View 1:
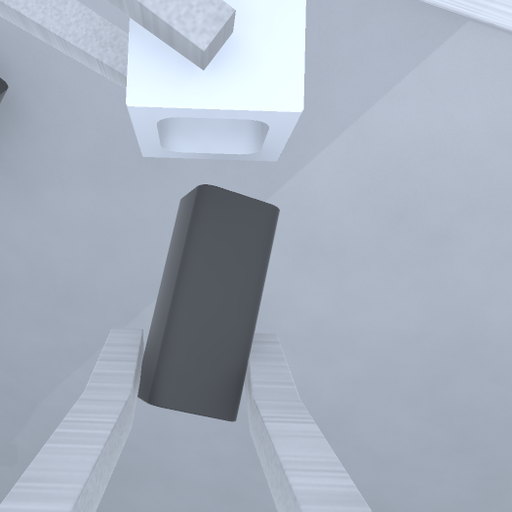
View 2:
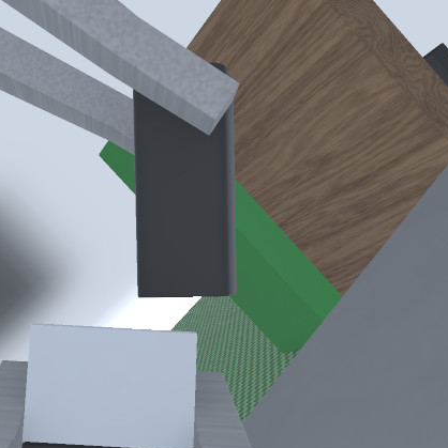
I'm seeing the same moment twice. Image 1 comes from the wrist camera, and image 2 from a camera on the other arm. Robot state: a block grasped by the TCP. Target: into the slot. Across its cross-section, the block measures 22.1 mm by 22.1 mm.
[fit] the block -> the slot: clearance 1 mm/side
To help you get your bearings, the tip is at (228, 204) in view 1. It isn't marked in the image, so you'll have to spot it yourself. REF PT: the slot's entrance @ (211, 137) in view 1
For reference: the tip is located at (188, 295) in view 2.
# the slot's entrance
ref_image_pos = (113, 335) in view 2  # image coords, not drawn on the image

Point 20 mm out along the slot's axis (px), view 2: (117, 254)
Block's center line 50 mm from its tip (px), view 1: (185, 397)
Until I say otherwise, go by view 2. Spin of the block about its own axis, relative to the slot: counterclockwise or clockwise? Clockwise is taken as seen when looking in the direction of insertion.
Clockwise
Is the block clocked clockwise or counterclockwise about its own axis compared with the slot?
Clockwise
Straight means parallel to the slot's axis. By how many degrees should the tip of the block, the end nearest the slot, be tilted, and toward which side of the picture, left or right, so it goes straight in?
3.8° to the left
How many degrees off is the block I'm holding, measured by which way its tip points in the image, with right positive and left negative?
3.8°
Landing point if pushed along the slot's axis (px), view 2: (186, 341)
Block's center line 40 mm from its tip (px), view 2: (185, 133)
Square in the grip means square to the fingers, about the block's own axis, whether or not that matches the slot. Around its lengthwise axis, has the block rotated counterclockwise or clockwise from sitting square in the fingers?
Clockwise
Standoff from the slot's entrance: 0.0115 m
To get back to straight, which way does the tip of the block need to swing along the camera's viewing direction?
Toward the camera
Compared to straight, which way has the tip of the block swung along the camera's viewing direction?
Away from the camera
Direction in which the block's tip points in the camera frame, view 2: [0.03, 1.00, 0.04]
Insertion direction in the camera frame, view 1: [0.03, -1.00, 0.07]
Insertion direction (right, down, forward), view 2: [-0.06, 0.99, -0.14]
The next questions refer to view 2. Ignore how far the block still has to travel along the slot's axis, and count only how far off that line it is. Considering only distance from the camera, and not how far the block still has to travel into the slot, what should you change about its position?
Move it closer to the camera
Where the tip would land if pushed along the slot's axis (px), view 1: (229, 160)
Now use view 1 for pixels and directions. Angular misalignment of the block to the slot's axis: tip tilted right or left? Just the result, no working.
Right
